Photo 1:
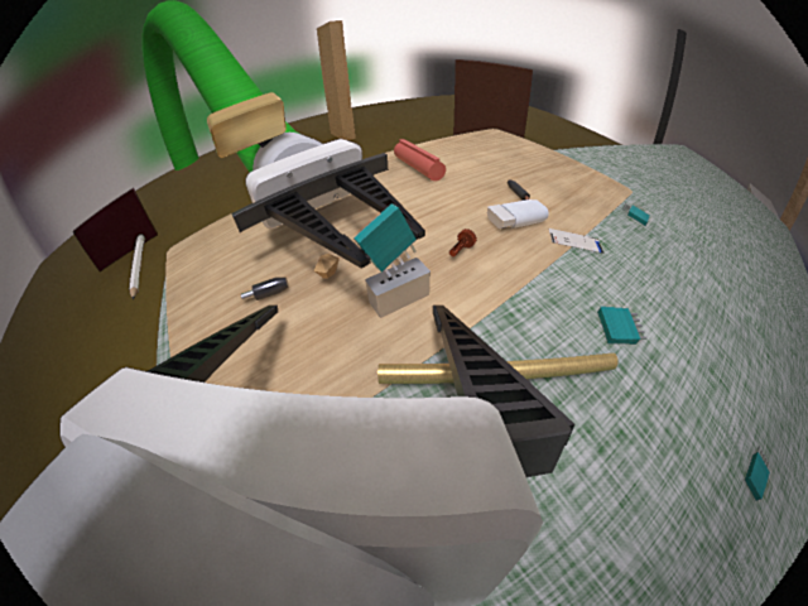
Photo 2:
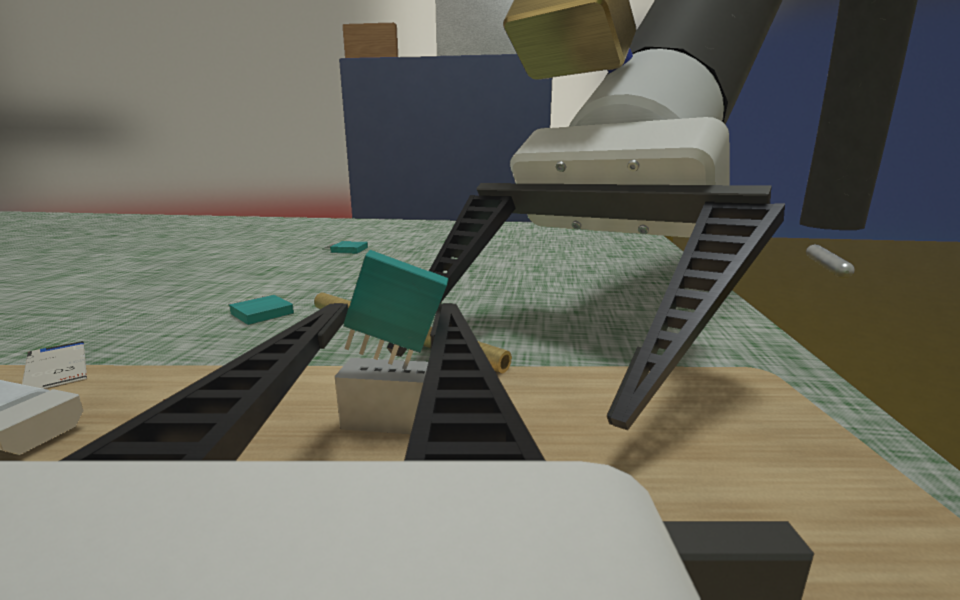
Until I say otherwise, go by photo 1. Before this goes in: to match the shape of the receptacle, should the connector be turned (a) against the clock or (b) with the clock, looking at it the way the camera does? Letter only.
b
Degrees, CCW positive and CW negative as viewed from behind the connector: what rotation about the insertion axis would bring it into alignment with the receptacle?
-6.9°
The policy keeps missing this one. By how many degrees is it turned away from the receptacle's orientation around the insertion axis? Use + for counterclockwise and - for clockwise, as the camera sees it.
6.9°
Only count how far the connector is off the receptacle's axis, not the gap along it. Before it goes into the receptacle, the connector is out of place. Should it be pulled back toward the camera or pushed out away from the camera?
Pulled back
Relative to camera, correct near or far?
Near
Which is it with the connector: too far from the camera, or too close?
Too far from the camera, 4.2 mm.
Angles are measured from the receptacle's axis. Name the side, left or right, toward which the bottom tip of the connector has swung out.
right
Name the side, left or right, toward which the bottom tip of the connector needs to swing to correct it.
left
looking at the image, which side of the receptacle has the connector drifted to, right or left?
right
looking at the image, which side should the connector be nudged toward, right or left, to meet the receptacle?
left
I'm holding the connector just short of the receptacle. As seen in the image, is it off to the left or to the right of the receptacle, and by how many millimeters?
To the right, 3.1 mm
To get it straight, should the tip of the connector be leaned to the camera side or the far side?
Lean it 8.7° to the camera side.
